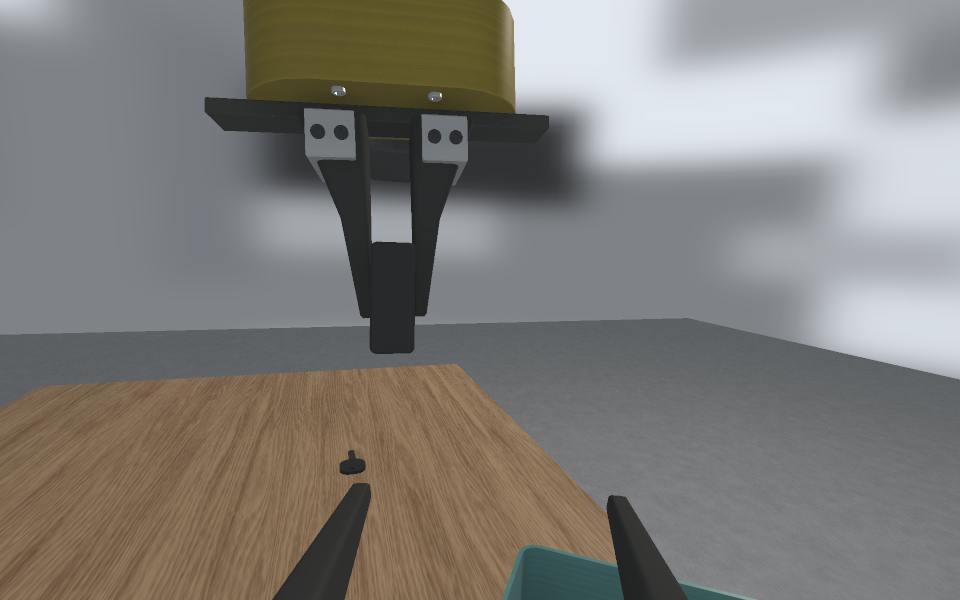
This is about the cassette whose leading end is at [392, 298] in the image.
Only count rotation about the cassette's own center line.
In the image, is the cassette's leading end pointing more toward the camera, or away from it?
toward
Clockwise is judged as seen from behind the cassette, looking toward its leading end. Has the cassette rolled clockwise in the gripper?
no
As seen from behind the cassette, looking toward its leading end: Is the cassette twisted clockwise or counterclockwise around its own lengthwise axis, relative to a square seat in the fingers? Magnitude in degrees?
2° counterclockwise
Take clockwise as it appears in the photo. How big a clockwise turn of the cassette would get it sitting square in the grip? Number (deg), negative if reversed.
-2
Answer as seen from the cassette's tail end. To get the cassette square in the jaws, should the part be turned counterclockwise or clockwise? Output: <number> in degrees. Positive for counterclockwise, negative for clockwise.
-2
